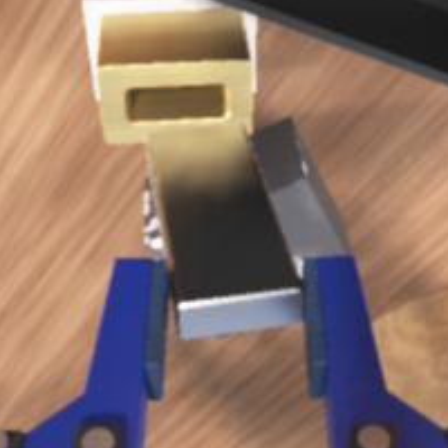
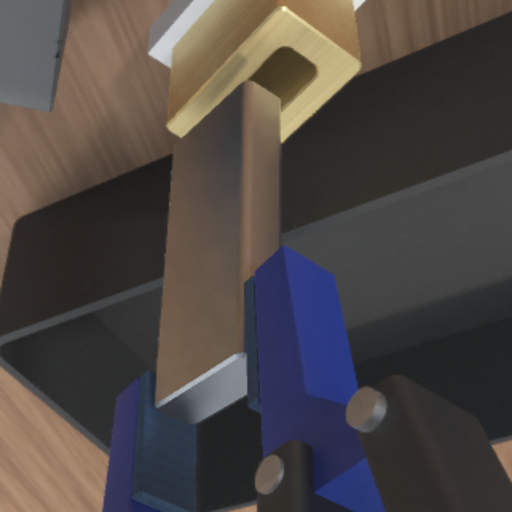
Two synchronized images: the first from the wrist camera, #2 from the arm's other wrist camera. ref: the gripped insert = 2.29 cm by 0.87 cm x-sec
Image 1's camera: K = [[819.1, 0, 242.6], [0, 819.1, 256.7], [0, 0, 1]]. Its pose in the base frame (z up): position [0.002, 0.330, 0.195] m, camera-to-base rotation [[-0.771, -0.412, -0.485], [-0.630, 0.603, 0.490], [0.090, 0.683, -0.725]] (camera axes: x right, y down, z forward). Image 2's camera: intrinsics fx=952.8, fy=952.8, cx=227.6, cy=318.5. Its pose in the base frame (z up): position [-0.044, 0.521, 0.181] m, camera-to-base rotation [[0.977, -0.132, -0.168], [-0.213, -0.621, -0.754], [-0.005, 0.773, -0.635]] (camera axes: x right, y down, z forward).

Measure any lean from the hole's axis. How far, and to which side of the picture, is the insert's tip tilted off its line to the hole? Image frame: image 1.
5° to the left
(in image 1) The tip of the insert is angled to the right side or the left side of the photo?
It is angled to the left side.
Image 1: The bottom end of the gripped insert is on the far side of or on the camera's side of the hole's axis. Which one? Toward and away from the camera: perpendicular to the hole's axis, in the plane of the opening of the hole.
Far side
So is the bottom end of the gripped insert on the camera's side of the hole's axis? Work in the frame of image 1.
No
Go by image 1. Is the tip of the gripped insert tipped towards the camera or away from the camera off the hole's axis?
Away
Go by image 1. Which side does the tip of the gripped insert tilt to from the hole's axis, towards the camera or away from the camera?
Away
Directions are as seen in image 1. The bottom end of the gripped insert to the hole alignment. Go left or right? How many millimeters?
Left, 3.8 mm
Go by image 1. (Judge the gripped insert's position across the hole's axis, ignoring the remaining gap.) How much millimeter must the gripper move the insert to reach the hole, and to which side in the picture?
3.8 mm to the left
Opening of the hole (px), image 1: (176, 104)
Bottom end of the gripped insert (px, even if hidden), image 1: (196, 143)
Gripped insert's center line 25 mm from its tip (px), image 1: (213, 209)
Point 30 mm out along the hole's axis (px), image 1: (181, 186)
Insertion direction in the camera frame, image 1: [-0.09, -0.68, 0.72]
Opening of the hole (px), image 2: (261, 98)
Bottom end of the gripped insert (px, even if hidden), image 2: (225, 123)
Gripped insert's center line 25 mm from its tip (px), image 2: (221, 230)
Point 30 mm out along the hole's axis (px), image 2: (264, 210)
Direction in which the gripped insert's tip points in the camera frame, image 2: [0.03, -0.83, 0.55]
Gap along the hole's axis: 7.8 mm
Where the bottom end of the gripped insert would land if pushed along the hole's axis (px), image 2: (226, 96)
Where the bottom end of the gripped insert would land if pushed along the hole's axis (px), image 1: (194, 123)
